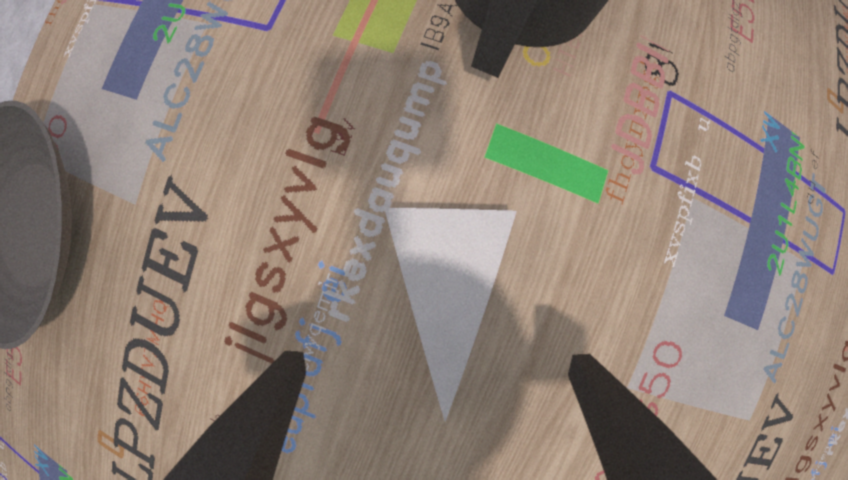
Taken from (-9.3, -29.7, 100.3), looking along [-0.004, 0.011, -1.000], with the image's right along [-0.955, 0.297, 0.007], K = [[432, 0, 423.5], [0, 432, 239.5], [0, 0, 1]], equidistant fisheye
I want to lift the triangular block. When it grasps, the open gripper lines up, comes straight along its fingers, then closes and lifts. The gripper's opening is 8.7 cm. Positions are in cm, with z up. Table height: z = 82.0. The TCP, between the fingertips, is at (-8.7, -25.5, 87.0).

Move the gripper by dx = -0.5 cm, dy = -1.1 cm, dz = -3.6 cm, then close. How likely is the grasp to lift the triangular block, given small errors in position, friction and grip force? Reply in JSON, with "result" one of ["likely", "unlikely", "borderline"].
{"result": "likely"}

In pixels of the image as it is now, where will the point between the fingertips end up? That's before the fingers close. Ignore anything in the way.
(438, 311)

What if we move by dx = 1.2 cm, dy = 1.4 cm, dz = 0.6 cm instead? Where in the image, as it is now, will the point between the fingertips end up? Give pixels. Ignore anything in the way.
(417, 421)

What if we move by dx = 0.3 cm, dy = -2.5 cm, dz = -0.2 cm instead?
(407, 294)

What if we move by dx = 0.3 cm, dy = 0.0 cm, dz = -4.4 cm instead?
(428, 336)

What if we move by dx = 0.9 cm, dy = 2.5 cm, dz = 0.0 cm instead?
(434, 441)

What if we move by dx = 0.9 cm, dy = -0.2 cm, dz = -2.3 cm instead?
(412, 349)
